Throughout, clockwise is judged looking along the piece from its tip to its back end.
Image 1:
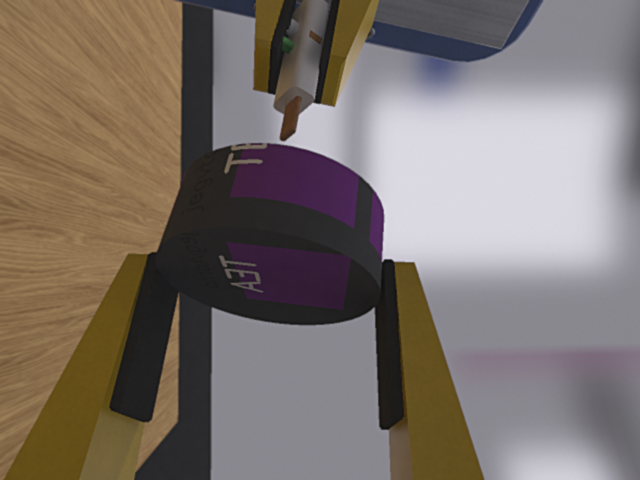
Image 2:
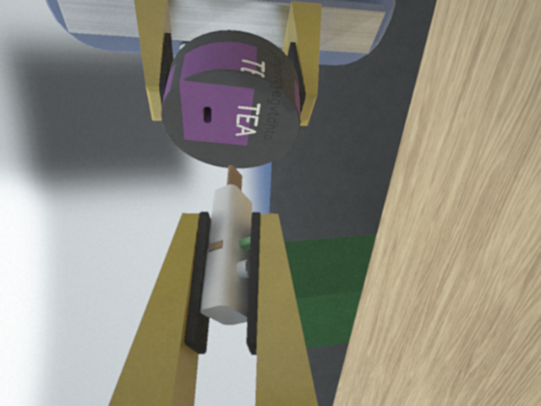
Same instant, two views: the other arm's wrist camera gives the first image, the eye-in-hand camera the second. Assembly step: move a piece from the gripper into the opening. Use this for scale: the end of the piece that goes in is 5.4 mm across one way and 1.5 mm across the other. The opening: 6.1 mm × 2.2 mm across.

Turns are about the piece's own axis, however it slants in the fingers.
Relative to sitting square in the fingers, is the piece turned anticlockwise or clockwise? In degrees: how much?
29° clockwise

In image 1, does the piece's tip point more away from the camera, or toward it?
toward
